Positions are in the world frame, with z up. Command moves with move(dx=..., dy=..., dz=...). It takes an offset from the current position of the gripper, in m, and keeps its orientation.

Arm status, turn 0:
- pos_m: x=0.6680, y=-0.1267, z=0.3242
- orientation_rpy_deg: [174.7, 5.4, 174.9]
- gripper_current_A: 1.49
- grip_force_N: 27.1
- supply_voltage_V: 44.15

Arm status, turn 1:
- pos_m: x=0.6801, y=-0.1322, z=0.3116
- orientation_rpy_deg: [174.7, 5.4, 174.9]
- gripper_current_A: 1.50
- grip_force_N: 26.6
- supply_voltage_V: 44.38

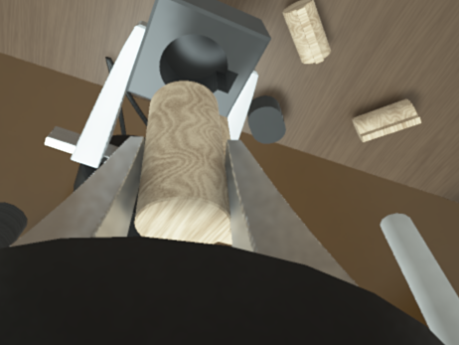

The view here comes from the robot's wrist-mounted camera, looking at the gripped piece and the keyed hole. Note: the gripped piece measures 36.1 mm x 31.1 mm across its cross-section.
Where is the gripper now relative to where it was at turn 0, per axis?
x=0.0121, y=-0.0055, z=-0.0126
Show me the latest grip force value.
26.6 N
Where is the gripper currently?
x=0.6801, y=-0.1322, z=0.3116
